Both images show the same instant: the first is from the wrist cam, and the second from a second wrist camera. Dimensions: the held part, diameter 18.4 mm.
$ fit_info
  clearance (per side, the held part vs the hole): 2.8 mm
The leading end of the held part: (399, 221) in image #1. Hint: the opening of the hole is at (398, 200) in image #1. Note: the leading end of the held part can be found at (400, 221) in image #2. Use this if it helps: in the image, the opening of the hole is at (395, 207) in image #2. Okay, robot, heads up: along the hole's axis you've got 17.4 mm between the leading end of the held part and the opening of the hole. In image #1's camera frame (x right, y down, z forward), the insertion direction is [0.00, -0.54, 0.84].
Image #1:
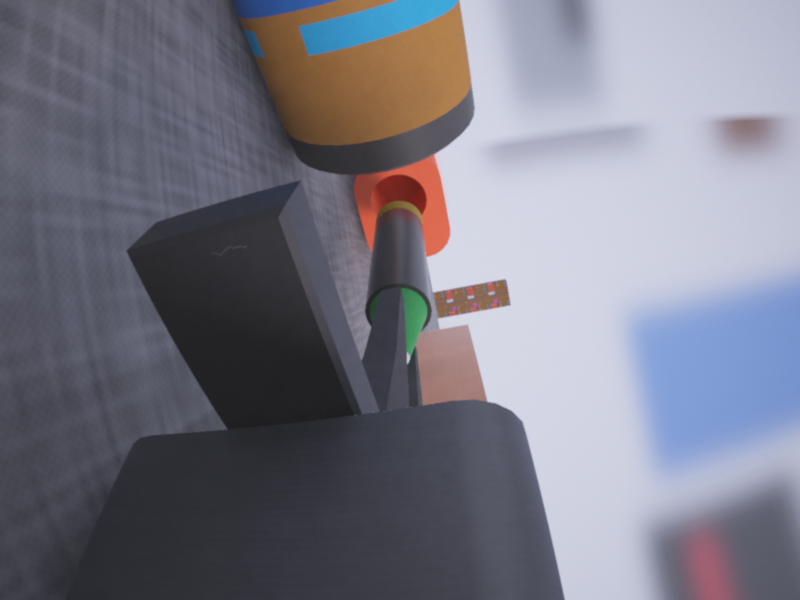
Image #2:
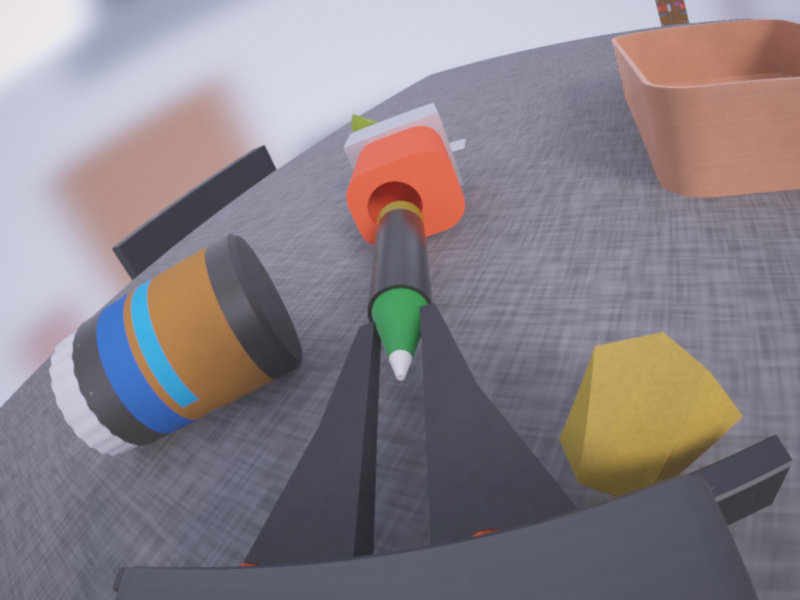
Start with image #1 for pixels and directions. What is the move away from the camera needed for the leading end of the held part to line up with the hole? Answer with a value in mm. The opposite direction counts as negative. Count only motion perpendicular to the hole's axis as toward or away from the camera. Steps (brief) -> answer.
Image #1: leading end at (399, 221), hole at (398, 200)
Image #2: leading end at (400, 221), hole at (395, 207)
Let g be the gap along the axis, d the offset away from image #1's camera, and s the offset to the right in image #1
s ≈ 0.2 mm
In image #1 it looks 8.2 mm out along the axis: 0.34 g + 0.94 d = 8.2
In image #2 it looks 5.7 mm out along the axis: 0.36 g - 0.16 d - 0.92 s = 5.7
Solving: g = 17.4 mm, d = 2.4 mm
So: -2.4

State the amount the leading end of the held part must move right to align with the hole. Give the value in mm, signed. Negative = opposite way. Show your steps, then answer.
Leading end at (399, 221), hole at (398, 200)
Gap along the axis ≈ 17.4 mm
Pushed straight in, it lands at (399, 206)
Its miss has a component of 0.4 px right
Scale that way ≈ 2.32 px/mm
Offset = 0.4 / 2.32 = 0.2 mm
So: -0.2
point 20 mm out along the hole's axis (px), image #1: (398, 218)
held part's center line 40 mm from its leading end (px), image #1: (398, 269)
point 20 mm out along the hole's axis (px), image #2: (394, 225)
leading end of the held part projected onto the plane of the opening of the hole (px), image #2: (400, 206)
